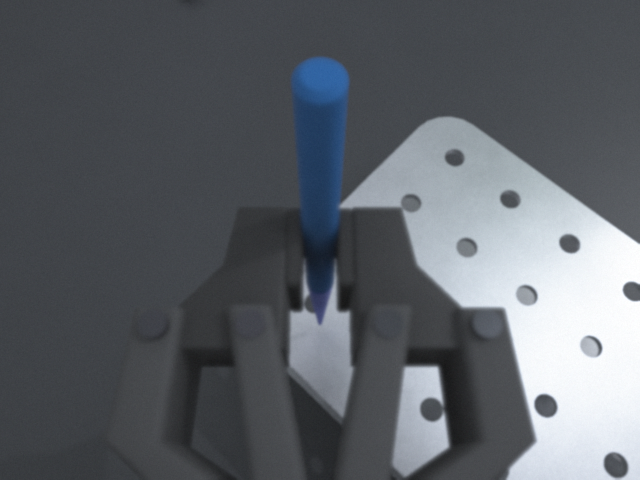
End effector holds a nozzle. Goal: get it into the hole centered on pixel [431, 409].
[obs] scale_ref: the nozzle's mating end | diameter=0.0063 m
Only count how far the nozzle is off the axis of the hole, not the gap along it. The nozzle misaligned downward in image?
No
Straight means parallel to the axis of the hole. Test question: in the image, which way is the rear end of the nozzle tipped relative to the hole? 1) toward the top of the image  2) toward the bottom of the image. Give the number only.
1
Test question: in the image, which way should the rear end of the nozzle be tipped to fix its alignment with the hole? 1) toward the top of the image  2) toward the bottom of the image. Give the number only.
2
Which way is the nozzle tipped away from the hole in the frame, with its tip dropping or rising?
dropping
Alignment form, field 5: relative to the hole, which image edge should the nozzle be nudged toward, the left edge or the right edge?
Right edge
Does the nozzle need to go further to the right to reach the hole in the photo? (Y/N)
Y
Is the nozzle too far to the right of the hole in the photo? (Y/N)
N
